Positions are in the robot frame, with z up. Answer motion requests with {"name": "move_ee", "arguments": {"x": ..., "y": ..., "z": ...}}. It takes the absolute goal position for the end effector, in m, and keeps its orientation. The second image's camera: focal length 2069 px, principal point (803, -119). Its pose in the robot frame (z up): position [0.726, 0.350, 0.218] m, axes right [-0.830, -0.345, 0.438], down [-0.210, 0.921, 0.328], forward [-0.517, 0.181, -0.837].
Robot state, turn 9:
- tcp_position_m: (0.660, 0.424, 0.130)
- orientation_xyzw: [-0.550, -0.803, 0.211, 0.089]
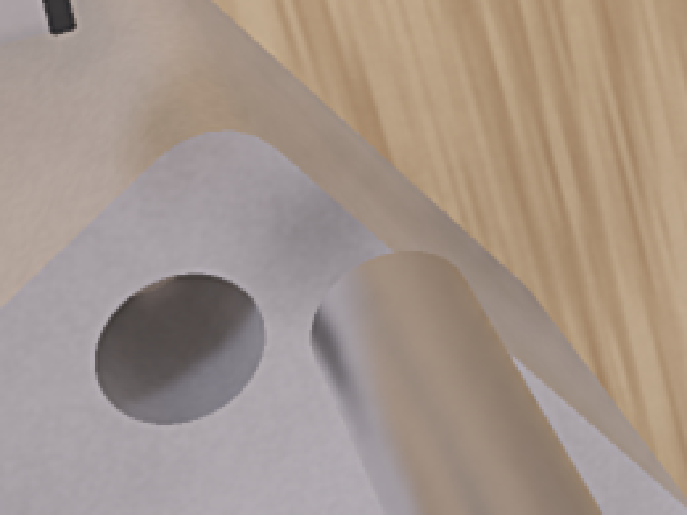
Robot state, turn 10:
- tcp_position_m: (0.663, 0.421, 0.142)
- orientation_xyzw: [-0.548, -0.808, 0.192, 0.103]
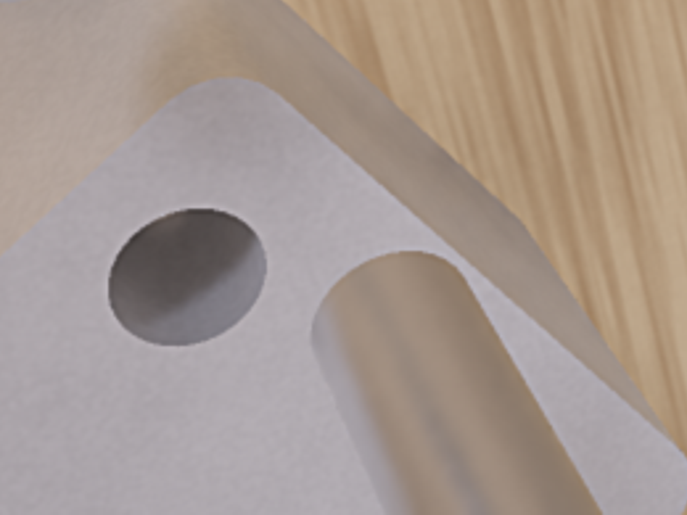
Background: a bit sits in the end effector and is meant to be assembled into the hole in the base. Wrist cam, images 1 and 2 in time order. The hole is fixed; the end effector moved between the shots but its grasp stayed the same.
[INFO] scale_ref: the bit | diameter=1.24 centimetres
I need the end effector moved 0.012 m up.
{"name": "move_ee", "arguments": {"x": 0.663, "y": 0.421, "z": 0.154}}
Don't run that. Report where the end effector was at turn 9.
(0.660, 0.424, 0.130)
